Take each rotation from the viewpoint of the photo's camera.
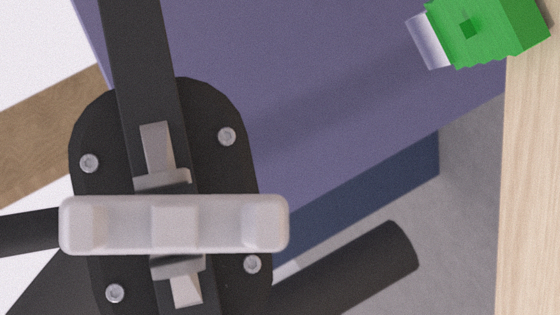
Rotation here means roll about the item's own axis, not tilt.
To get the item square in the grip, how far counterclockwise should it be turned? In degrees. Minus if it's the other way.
11
